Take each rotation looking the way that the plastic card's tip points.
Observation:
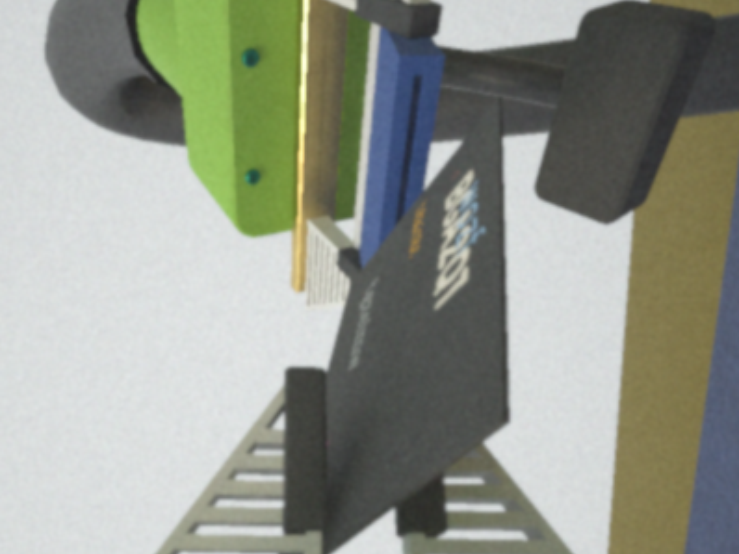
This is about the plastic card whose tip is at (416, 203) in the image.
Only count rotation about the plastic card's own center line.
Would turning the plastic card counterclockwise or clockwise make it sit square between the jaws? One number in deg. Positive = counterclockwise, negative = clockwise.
27
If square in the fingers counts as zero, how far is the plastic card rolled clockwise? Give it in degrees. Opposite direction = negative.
27
